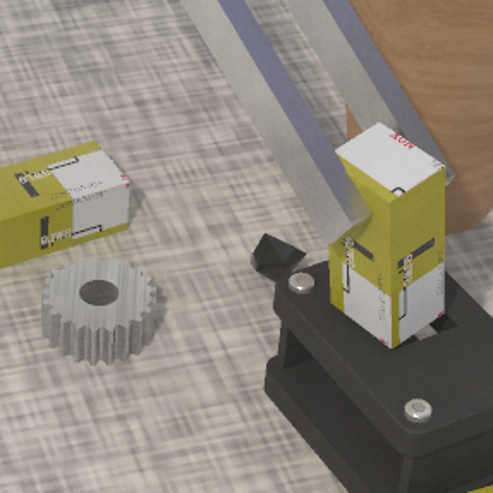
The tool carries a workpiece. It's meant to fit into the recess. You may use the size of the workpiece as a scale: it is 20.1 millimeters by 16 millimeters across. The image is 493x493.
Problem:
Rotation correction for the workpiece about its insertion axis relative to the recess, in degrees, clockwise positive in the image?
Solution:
+9
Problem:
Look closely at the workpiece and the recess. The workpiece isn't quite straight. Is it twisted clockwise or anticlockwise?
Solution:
anticlockwise
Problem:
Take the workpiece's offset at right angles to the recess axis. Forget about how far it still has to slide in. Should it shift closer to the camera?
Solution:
No
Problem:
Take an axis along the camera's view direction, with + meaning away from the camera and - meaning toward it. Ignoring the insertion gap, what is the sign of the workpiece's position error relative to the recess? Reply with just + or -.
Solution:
-
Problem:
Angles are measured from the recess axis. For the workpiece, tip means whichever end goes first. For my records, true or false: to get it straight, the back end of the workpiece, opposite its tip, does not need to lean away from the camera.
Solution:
False
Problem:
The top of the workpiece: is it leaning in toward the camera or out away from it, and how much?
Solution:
In toward the camera, 6 degrees
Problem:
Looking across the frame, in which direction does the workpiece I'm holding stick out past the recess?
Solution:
To the left.
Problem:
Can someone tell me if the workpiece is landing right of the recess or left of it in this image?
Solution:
It's landing left of it.
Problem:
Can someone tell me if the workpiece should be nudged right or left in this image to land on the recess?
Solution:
It should be nudged right.
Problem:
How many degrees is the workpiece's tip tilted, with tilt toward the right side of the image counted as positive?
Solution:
7°
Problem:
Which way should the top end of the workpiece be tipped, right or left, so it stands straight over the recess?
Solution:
It should be tipped right.
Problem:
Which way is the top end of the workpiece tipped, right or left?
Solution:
It's tipped left.
